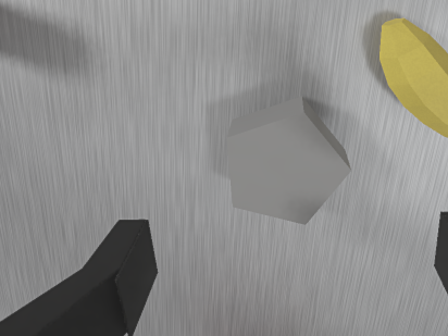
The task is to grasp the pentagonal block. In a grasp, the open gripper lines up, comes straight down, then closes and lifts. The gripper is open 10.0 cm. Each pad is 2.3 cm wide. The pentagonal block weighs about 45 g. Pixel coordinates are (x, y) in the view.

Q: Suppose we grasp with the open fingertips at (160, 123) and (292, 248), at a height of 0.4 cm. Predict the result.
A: It slips out as the fingers close.
